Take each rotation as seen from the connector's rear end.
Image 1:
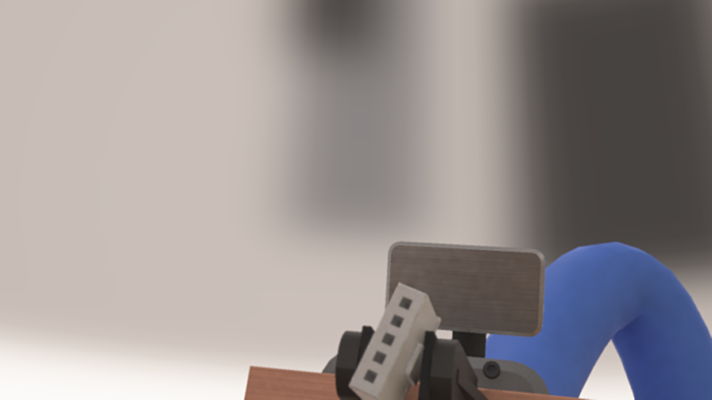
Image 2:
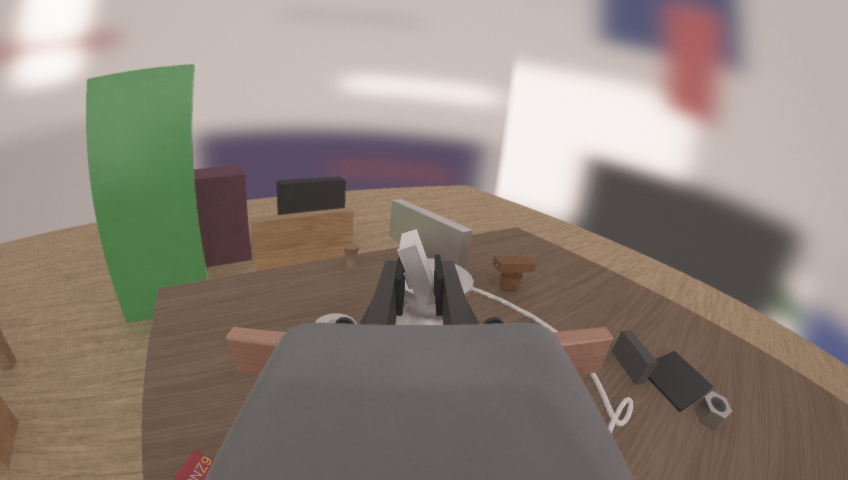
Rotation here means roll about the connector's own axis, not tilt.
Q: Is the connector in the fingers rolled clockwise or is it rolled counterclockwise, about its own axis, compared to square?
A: Counterclockwise
